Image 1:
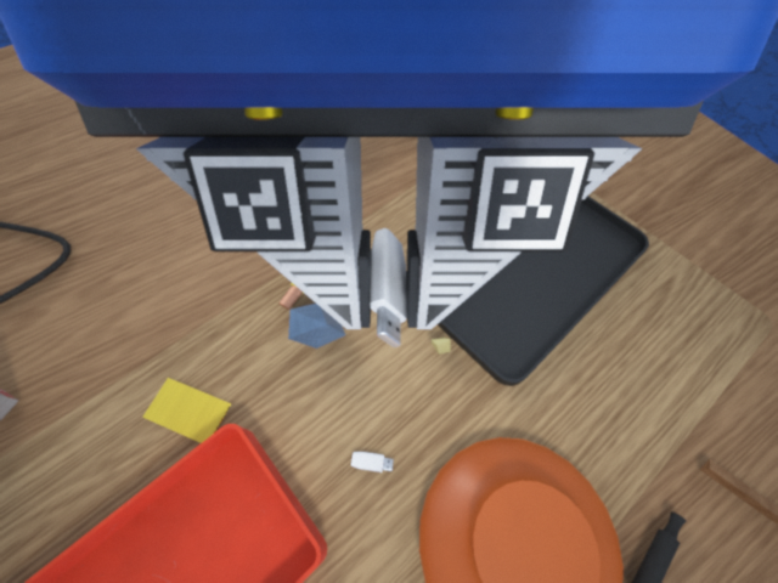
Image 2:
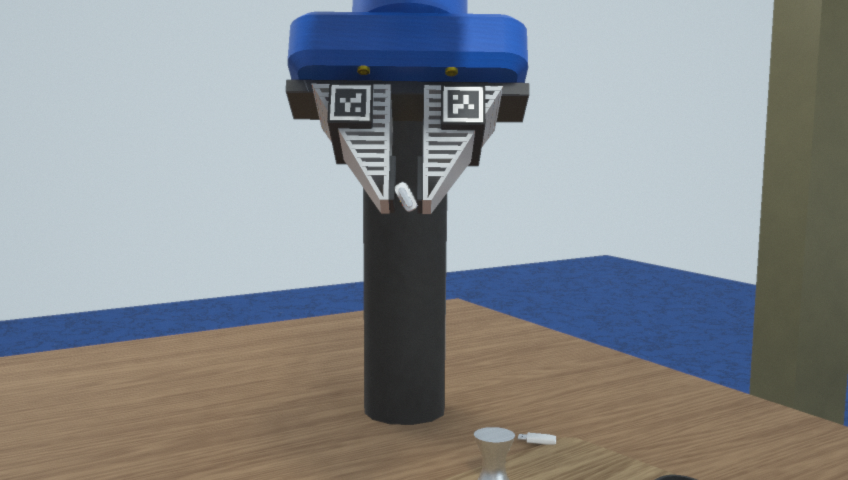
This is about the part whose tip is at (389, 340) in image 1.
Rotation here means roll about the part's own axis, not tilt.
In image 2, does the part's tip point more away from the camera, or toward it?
toward

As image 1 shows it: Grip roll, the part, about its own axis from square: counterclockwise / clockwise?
counterclockwise

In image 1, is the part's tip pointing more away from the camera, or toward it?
toward

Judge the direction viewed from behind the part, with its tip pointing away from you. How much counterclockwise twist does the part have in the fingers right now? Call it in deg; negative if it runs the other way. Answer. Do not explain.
-30

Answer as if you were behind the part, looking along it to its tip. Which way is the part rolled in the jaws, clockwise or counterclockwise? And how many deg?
30 degrees clockwise

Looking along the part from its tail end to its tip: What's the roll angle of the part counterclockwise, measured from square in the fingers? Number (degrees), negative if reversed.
-30
